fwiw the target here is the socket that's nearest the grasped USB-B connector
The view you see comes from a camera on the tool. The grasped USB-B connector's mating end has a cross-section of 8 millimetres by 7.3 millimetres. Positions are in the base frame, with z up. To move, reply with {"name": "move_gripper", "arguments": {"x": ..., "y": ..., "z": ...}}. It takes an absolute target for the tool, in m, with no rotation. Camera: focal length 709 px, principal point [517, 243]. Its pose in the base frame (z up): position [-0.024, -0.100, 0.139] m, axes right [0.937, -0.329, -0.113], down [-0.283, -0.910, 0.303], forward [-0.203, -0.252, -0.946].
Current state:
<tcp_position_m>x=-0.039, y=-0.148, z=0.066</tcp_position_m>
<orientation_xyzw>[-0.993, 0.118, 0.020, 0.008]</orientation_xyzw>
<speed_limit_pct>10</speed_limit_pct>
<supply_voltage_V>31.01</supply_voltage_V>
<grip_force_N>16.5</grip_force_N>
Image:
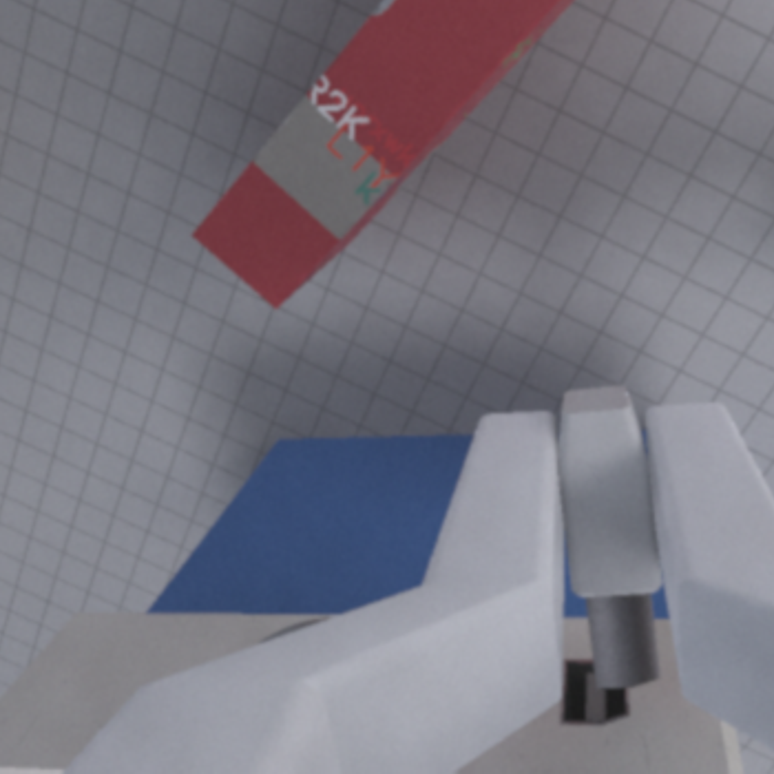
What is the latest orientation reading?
[-0.993, 0.118, 0.020, 0.008]
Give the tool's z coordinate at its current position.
0.066
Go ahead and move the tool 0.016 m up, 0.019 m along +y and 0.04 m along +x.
{"name": "move_gripper", "arguments": {"x": 0.001, "y": -0.129, "z": 0.082}}
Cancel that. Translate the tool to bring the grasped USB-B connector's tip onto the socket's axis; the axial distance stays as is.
{"name": "move_gripper", "arguments": {"x": -0.043, "y": -0.147, "z": 0.064}}
